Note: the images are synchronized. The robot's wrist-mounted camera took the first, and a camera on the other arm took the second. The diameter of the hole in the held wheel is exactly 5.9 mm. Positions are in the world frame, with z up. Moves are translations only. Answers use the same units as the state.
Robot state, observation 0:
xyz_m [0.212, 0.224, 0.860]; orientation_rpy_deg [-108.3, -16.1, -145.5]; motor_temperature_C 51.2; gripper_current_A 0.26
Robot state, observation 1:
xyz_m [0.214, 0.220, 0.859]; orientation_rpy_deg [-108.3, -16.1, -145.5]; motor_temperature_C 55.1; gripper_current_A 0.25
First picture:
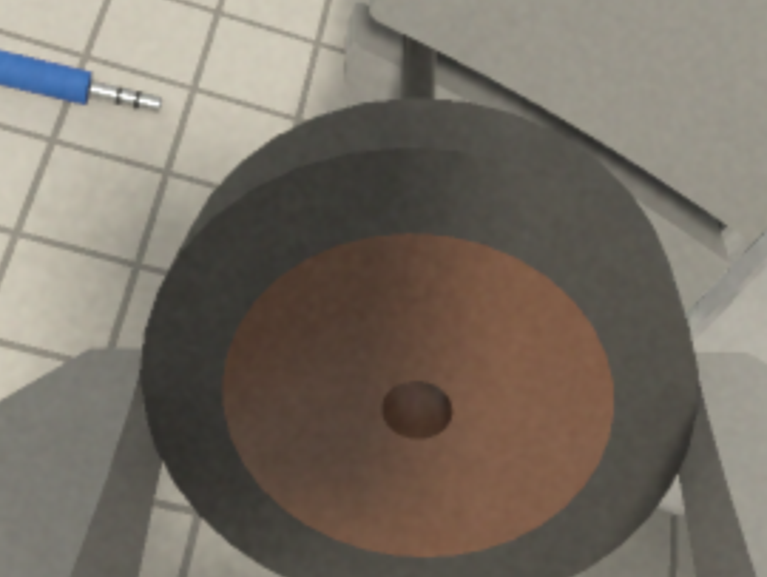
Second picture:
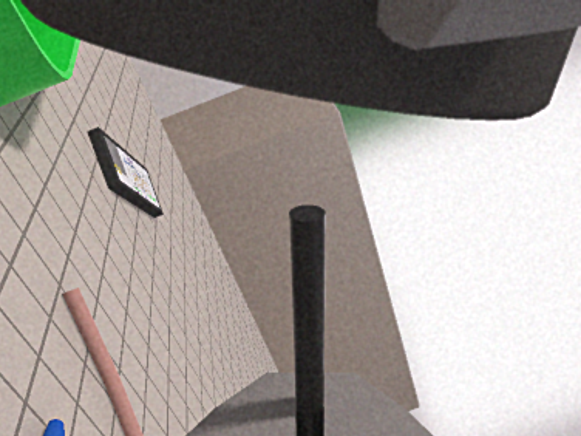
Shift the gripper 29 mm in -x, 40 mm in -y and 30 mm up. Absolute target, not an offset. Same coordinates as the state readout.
[0.185, 0.180, 0.889]
